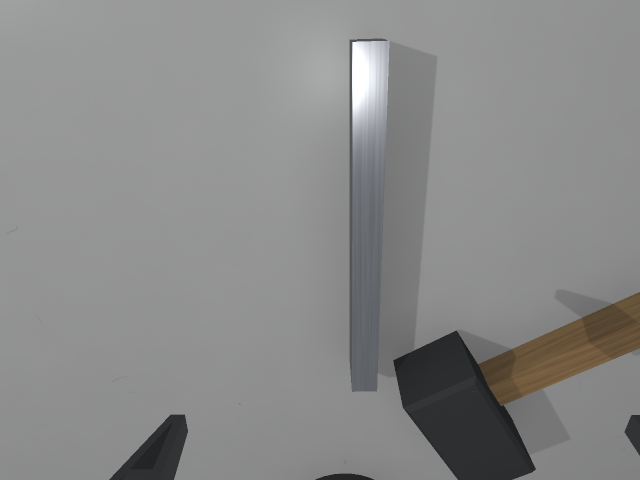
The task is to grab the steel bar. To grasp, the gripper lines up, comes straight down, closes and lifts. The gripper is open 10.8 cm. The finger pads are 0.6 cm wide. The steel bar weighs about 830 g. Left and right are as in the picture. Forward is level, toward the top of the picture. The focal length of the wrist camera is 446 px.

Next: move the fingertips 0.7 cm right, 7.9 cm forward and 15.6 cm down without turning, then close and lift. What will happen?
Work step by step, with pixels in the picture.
Open fingertips: [269, 44] and [494, 42]
Their height above the table: 1.9 cm
Way in: clear.
The fingers overlap it by 1.1 cm from their tips.
Width at the pads: 1.6 cm
Once gripped, the pads press on it head-on.
Weight: about 830 g
Center of mass: [365, 238], 10.7 cm horizontally from the middle of where it's gripped
That's more twist than the pads can resist.
Answer: It swings in the fingers, since they grip too far from its center of mass.
